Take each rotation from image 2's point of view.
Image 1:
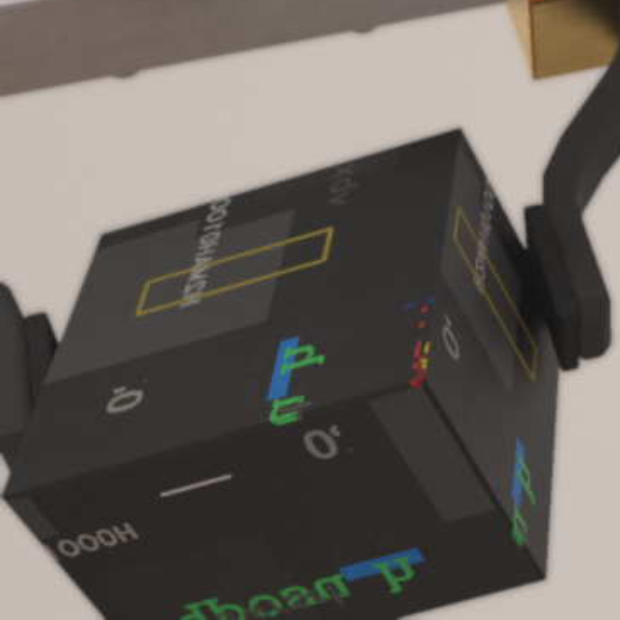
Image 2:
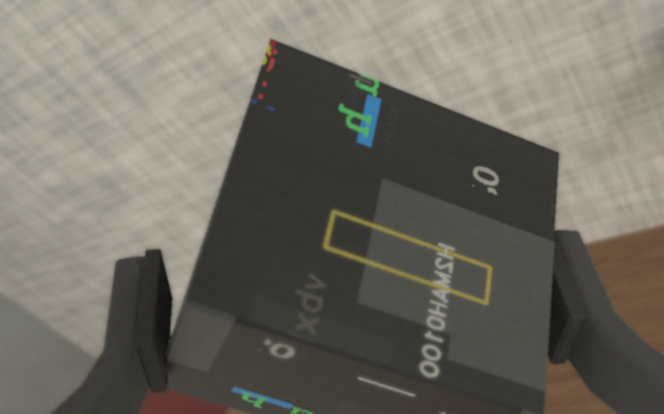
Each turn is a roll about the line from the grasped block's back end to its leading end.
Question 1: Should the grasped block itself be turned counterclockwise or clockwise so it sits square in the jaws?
Counterclockwise
